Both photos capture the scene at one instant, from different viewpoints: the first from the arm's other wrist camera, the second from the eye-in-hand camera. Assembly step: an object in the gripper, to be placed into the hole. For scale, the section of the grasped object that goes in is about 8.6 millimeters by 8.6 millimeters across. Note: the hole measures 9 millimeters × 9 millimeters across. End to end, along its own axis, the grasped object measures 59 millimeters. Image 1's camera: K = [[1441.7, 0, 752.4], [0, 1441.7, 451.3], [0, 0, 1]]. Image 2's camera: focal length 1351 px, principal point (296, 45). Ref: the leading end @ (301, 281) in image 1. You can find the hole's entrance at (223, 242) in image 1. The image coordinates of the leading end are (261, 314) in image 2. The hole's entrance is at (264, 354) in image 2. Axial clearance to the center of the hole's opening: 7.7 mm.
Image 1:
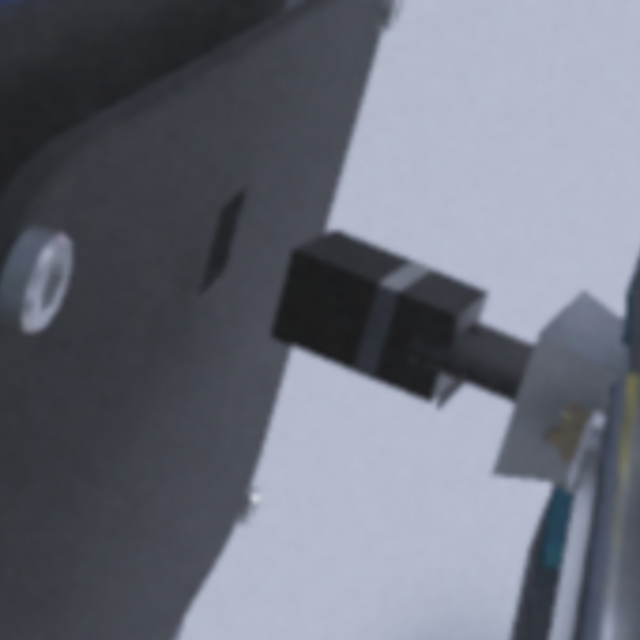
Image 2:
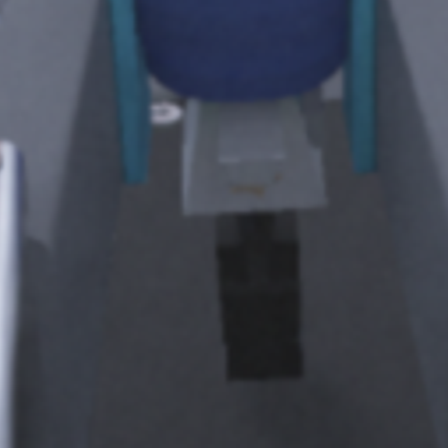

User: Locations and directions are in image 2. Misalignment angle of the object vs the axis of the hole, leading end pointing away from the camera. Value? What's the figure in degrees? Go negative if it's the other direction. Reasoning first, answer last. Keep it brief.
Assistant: Leading end at (261, 314)
30 mm back along its center line: (249, 103)
If it were straight, that would be at (251, 71)
The difference has a component of 26.4 px nearer to the camera
At about 4.42 px/mm, that's 26.4 / 4.42 = 6.0 mm
Its tail end leans asin(6.0 / 30) = 12° that way, so its leading end points further from the camera
Answer: 12
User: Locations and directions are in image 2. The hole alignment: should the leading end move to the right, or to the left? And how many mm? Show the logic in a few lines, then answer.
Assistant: Leading end at (261, 314), hole at (264, 354)
Gap along the axis ≈ 7.7 mm
Pushed straight in, it lands at (263, 370)
Its miss has a component of 1.2 px to the left
Scale that way ≈ 8.74 px/mm
Offset = 1.2 / 8.74 = 0.1 mm
Answer: 0.1 mm right
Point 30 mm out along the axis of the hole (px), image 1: (544, 353)
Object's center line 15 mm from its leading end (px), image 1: (458, 345)
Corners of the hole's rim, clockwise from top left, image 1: (221, 209), (249, 183), (225, 273), (197, 304)
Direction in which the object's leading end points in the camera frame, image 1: [-0.92, -0.38, -0.01]
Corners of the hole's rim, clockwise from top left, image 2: (225, 332), (301, 328), (305, 377), (225, 381)
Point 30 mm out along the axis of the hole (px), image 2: (255, 124)
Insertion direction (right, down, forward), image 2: [0.02, 0.91, 0.42]
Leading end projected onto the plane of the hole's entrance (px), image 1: (214, 251)
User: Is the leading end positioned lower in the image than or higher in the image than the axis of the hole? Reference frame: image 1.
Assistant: Lower
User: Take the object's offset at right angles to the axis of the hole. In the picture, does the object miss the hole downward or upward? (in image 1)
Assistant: It misses downward in the picture.
